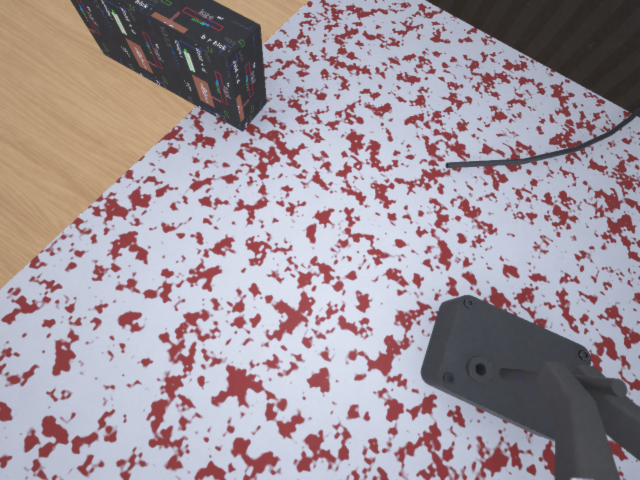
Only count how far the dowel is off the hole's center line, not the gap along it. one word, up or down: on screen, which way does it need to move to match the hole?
up
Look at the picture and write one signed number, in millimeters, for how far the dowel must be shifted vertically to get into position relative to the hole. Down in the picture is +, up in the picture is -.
-0.8 mm
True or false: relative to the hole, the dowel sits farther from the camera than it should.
True
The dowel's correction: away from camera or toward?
Toward the camera.
